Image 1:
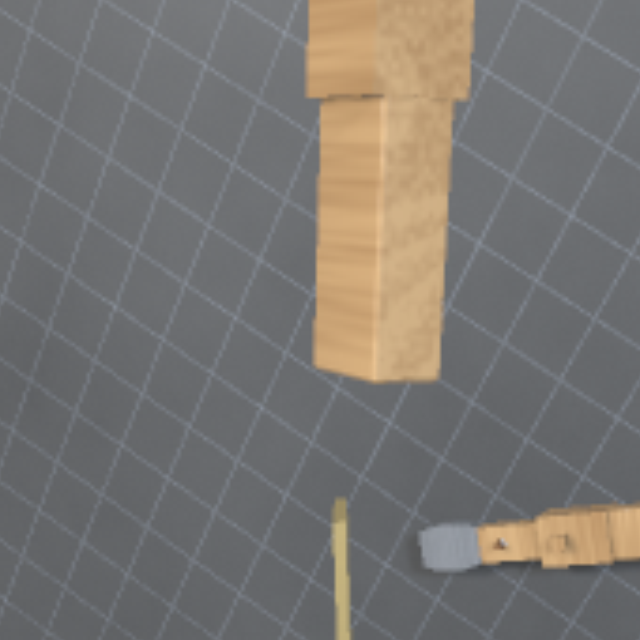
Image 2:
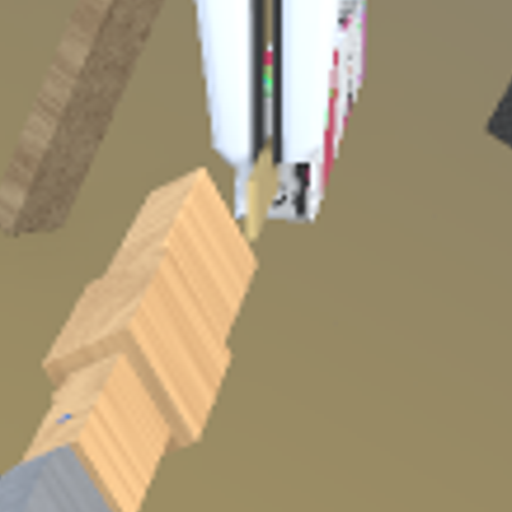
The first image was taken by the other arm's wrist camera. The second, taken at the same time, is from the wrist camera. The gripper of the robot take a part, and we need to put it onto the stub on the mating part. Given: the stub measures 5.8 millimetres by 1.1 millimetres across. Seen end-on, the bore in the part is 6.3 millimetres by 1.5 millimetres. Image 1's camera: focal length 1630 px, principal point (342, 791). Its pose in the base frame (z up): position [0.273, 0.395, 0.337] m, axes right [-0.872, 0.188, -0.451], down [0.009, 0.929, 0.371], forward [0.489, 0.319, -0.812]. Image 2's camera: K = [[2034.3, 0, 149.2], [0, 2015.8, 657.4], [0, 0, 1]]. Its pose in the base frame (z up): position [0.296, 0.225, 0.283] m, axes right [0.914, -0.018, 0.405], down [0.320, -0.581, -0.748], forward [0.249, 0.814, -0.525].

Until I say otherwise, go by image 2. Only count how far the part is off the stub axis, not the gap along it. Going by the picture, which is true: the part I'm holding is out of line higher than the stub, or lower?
higher
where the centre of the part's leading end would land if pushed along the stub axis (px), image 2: (218, 201)
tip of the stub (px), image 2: (251, 211)
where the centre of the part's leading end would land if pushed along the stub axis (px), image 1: (378, 512)
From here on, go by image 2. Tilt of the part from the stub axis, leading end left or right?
right
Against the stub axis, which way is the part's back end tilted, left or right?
left
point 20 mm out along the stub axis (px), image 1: (331, 272)
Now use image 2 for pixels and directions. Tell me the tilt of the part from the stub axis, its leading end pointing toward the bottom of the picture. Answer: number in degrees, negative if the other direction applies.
-10
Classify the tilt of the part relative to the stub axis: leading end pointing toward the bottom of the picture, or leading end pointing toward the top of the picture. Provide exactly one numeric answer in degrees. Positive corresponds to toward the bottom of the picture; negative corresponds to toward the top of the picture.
-10
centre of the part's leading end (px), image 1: (374, 375)
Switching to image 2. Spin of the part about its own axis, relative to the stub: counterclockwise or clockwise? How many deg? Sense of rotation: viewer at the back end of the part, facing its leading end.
28° counterclockwise
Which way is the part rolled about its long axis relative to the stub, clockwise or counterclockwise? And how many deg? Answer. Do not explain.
28° counterclockwise
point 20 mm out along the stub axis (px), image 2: (229, 258)
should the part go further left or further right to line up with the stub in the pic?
further right
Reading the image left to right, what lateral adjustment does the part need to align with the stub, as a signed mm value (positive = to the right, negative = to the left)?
+3 mm
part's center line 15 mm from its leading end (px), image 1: (382, 179)
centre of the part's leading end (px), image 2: (204, 228)
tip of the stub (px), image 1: (339, 510)
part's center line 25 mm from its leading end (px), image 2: (150, 340)
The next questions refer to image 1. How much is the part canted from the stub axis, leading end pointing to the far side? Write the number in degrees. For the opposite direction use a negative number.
-10
